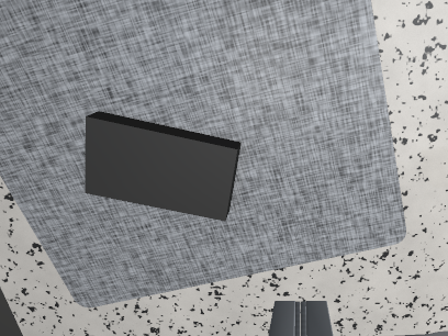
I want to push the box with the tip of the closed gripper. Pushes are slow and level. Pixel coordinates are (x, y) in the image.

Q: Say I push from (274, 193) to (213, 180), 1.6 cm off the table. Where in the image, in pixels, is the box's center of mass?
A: (163, 167)

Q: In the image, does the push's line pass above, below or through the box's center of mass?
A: Through it

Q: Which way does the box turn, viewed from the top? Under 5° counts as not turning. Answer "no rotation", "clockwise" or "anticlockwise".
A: no rotation
